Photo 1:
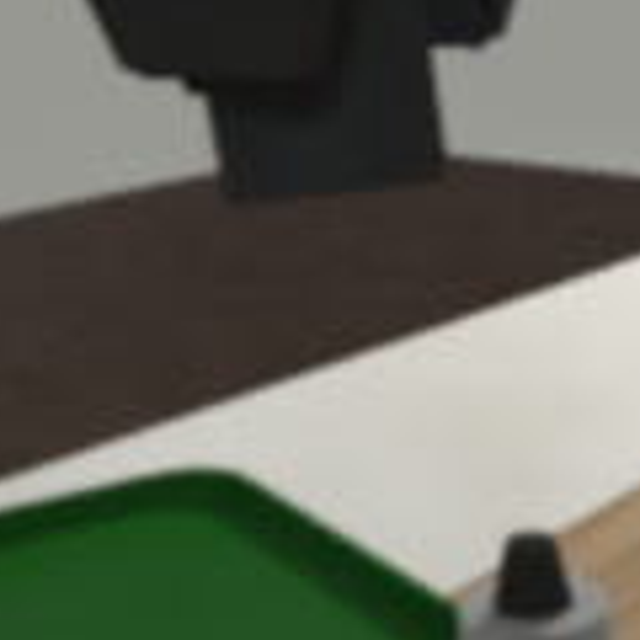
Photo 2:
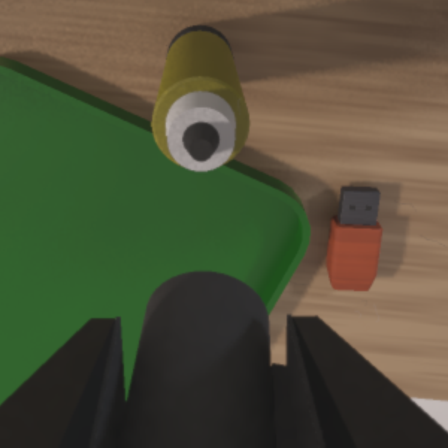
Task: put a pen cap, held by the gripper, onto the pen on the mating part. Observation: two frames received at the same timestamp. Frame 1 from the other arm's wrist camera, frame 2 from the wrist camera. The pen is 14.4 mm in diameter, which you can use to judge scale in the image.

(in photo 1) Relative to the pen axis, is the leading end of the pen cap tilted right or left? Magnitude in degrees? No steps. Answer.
right, 4°

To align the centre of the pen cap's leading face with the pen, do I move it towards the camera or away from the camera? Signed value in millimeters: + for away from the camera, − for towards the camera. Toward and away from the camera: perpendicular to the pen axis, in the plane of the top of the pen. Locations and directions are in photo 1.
-8.2

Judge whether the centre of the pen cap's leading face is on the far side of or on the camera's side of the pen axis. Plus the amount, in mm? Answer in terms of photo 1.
far side, 8.2 mm

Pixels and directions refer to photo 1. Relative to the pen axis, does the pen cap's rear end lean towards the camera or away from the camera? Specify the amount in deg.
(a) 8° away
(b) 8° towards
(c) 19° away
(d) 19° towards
a

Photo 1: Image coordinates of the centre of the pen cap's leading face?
[339, 190]

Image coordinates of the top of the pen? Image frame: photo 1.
[529, 539]

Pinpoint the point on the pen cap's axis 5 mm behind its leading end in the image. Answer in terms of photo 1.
[327, 122]

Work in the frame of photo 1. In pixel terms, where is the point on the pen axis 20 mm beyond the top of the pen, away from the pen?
[516, 301]

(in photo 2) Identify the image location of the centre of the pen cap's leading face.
[206, 319]

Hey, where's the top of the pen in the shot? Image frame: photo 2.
[201, 150]

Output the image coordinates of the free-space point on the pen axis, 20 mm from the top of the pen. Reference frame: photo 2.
[202, 198]

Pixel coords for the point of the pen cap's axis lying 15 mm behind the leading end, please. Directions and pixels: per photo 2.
[199, 411]

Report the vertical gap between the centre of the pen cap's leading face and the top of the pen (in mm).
27.4 mm

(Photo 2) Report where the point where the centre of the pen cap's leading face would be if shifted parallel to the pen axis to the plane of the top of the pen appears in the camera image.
[204, 227]

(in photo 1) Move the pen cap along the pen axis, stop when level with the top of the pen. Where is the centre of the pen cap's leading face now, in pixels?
[374, 514]
